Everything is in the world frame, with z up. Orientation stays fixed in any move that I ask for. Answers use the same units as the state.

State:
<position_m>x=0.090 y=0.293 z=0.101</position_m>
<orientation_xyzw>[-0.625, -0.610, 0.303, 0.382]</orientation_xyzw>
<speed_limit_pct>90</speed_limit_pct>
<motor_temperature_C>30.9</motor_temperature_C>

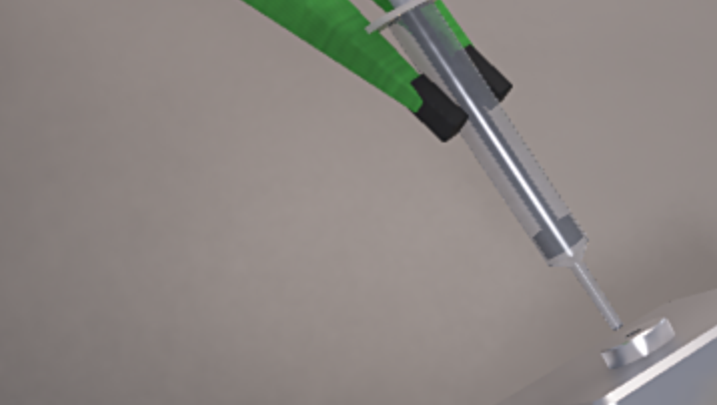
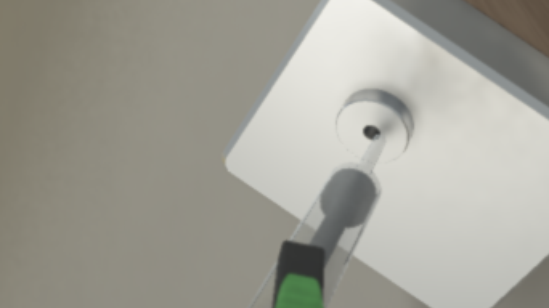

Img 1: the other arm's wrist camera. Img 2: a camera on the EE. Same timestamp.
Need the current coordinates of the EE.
x=0.090 y=0.293 z=0.101
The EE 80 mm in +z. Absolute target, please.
x=0.090 y=0.293 z=0.181
